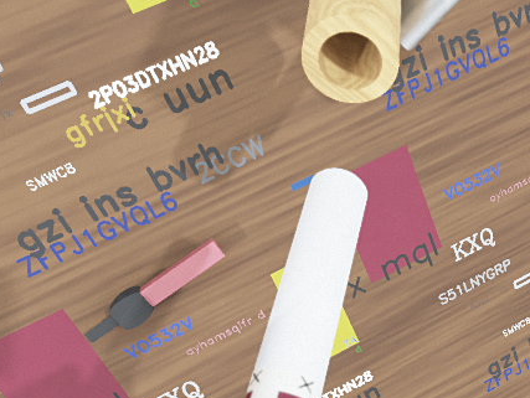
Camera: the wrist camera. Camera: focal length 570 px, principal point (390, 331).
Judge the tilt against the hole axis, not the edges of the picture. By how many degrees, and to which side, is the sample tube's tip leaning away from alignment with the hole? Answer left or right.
7 degrees, right
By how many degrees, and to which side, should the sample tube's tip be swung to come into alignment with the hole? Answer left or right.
7 degrees, left
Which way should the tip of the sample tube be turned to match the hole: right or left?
Left
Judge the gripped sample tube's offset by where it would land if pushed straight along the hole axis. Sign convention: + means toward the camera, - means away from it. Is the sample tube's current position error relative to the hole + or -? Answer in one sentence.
The error is -.
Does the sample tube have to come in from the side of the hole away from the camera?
Yes
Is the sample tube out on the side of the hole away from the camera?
Yes
